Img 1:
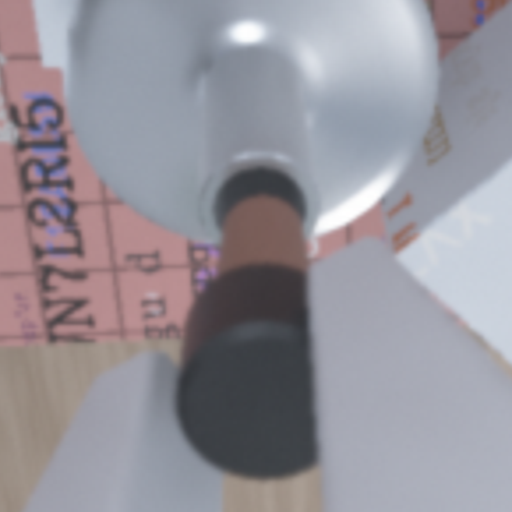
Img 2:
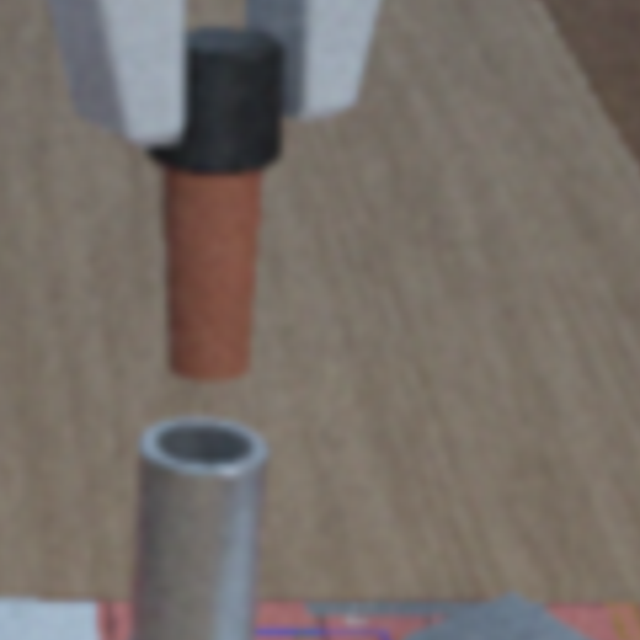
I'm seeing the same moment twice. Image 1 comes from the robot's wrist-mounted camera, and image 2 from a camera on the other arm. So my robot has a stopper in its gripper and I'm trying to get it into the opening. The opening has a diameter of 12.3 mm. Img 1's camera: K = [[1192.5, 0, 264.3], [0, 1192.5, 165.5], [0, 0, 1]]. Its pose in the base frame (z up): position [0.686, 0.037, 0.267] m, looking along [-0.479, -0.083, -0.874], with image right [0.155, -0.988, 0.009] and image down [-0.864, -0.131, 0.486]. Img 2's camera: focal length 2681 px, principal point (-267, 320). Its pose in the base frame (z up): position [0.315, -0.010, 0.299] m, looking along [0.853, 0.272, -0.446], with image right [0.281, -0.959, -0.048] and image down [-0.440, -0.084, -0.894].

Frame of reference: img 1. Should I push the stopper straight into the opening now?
No. Swing the stopper's back end 6° further from the camera, pivoting on its tip. Move the stopper 0.15 cm further from the camera. Then slide it straight in.
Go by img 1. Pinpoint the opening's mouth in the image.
(259, 209)
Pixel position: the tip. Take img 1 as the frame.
(263, 234)
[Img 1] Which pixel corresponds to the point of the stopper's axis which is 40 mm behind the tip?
(265, 403)
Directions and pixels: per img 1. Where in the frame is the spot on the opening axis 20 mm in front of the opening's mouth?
(265, 289)
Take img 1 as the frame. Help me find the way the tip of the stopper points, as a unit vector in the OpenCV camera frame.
[-0.01, -0.33, 0.95]
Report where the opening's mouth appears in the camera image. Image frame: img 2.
(203, 443)
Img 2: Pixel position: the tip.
(208, 368)
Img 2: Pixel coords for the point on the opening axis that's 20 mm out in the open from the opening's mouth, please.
(212, 293)
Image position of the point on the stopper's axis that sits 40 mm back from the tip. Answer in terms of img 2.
(215, 47)
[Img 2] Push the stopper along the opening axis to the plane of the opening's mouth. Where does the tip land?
(204, 439)
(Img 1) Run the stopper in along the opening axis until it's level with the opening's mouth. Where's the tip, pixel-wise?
(260, 199)
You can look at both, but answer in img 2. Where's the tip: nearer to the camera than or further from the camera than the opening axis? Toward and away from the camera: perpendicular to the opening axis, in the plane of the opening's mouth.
further
